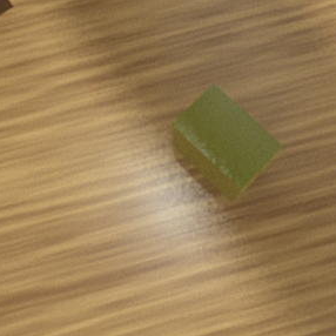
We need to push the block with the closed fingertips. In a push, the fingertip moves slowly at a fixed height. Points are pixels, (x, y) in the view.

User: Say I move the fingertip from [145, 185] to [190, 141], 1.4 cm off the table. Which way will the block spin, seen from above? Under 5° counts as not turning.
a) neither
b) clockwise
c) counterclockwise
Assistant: b
